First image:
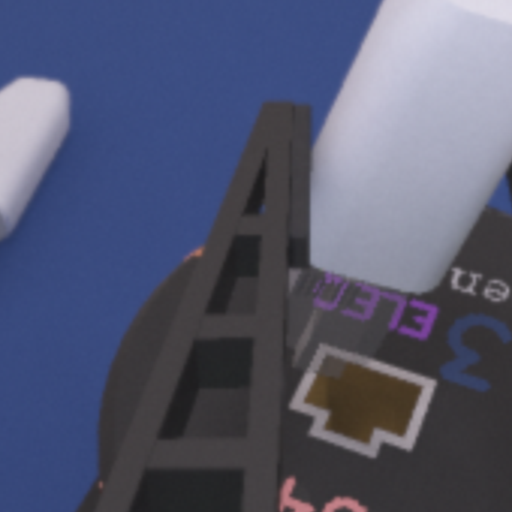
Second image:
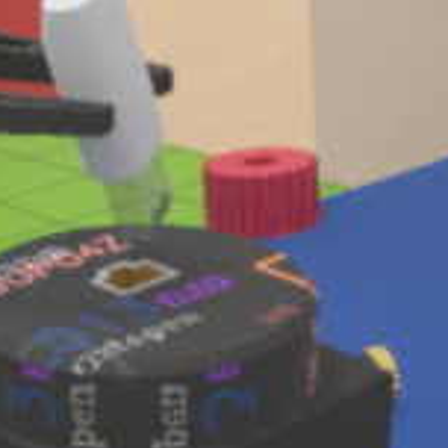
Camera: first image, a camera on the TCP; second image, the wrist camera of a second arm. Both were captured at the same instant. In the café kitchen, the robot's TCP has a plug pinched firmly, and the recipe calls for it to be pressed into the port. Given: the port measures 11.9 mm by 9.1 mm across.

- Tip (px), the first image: [316, 328]
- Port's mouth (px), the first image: [363, 394]
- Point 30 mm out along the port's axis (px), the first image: [364, 180]
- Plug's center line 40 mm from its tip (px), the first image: [457, 64]
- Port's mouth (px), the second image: [134, 277]
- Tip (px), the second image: [147, 219]
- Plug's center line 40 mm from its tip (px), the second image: [89, 36]
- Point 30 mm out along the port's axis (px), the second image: [132, 120]
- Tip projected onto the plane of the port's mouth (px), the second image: [148, 267]
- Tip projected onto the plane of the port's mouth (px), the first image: [317, 392]
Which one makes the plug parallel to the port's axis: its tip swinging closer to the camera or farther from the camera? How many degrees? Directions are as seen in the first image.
Closer, 6°
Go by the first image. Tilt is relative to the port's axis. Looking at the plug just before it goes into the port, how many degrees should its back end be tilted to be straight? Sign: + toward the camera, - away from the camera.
-6°
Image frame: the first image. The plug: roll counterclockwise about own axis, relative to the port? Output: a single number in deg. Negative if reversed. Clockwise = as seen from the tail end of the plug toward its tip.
22
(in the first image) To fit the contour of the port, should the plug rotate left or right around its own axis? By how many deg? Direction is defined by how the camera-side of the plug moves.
Left, 22°
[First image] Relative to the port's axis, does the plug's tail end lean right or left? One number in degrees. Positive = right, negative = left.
20
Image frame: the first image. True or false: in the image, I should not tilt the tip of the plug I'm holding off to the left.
True
